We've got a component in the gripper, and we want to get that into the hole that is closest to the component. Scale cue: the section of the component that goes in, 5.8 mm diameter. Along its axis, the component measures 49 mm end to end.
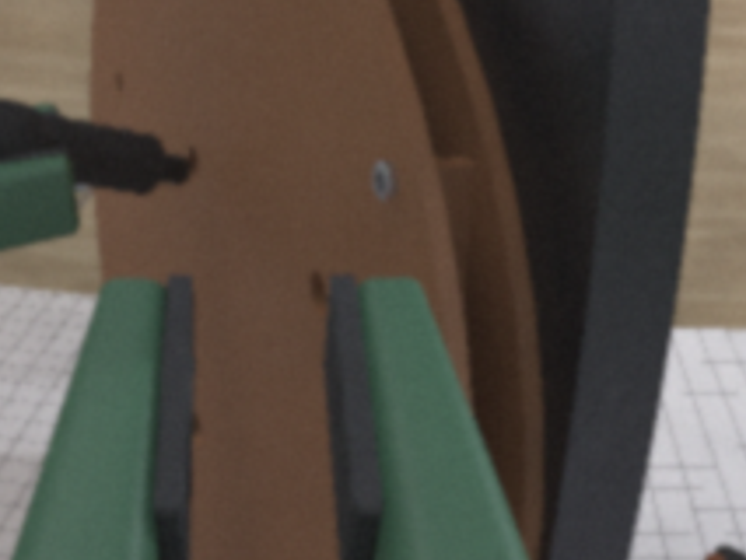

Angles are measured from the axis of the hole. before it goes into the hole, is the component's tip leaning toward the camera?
no

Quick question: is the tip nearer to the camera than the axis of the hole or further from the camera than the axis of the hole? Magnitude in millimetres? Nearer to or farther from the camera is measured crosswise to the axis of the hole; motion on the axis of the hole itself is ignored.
Unclear from this view: somewhere between 13.0 mm nearer and 1.0 mm nearer. A closer look or another angle would help.

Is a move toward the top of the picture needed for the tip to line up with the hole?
yes

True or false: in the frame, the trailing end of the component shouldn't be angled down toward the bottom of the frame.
False

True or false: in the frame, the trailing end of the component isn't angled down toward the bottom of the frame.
True
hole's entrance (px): [193, 162]
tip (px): [180, 170]
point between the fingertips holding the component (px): [69, 163]
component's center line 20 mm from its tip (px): [103, 156]
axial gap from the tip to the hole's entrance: 4.1 mm
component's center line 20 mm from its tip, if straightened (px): [78, 181]
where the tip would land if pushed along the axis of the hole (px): [201, 168]
